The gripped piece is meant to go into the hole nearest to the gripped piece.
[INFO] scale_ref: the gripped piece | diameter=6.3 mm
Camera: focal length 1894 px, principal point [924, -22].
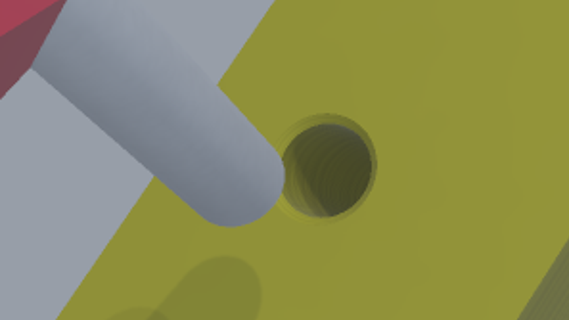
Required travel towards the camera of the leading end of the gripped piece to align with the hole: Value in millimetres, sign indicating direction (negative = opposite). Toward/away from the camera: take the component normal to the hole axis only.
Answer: 0.6
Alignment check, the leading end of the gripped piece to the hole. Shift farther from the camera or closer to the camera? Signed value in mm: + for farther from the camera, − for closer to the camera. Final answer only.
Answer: -0.6
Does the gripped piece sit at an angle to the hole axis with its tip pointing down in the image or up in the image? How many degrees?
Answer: down, 10 degrees
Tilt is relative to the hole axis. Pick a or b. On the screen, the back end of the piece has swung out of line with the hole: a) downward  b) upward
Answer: b
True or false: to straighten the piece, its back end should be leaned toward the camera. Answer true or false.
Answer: false
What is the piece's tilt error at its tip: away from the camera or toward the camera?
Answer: The tip is off by 3° away from the camera.
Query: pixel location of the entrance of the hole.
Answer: [321, 169]
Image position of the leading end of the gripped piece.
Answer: [239, 183]
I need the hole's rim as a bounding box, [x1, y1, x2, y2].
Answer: [275, 122, 368, 216]
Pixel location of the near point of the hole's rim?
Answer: [364, 184]
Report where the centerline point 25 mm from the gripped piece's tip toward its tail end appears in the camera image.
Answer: [105, 52]
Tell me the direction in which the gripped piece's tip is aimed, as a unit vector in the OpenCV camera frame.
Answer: [-0.04, 0.39, 0.92]
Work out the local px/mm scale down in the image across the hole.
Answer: 14.1
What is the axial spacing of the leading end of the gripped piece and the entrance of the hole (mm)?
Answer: 10.3 mm
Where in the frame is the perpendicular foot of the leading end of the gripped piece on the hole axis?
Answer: [264, 147]
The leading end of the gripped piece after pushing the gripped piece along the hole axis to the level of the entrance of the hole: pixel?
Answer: [298, 203]
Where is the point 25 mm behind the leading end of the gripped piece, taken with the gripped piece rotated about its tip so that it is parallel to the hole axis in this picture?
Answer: [47, 121]
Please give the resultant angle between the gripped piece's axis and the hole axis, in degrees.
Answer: 11 degrees
